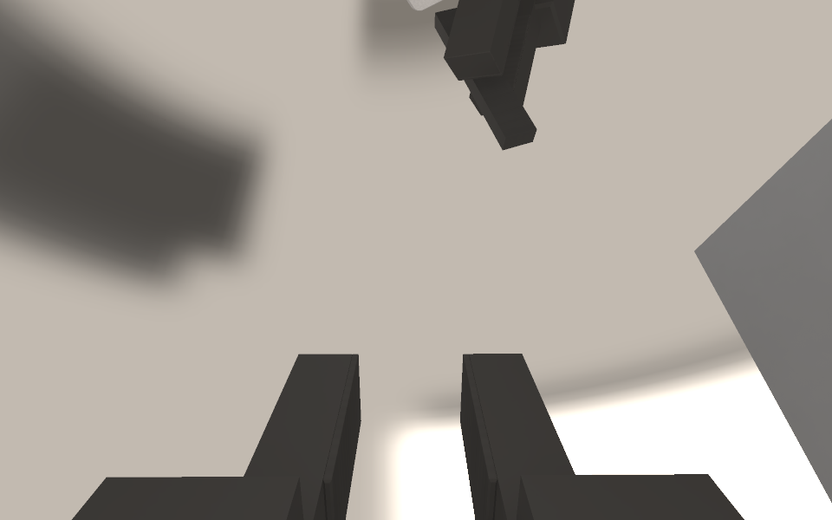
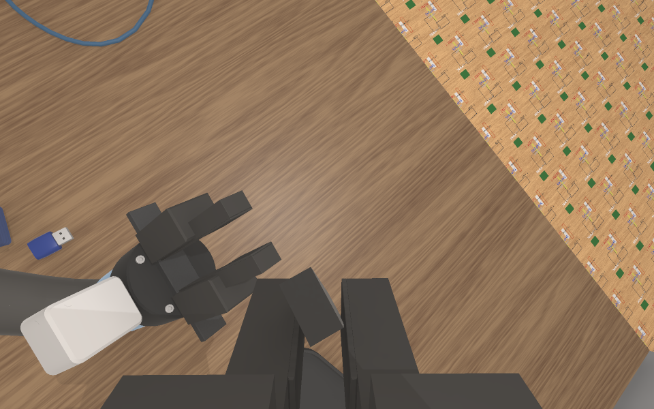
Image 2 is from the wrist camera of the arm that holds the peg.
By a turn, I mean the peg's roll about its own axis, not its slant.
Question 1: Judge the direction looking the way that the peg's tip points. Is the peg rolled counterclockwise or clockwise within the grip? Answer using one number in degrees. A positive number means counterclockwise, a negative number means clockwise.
+29.0
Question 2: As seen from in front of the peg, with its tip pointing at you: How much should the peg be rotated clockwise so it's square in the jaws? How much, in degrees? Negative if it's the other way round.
-29.0
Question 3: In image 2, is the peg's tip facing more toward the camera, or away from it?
Away
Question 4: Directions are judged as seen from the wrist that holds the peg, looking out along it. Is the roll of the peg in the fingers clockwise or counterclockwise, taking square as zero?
Counterclockwise
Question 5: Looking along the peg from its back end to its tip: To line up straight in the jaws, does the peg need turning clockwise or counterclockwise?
Clockwise
